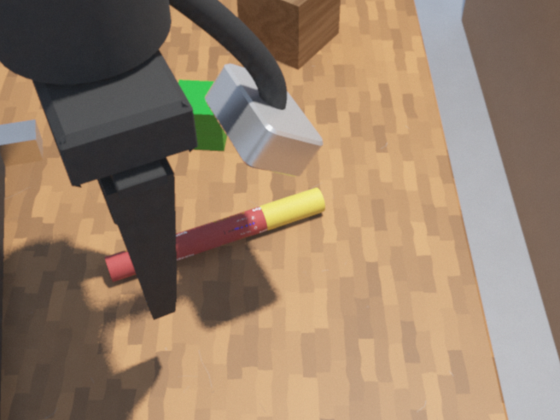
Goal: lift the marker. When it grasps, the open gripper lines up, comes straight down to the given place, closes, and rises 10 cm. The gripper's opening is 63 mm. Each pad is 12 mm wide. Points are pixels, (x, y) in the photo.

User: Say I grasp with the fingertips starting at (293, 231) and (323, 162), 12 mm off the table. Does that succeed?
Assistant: No
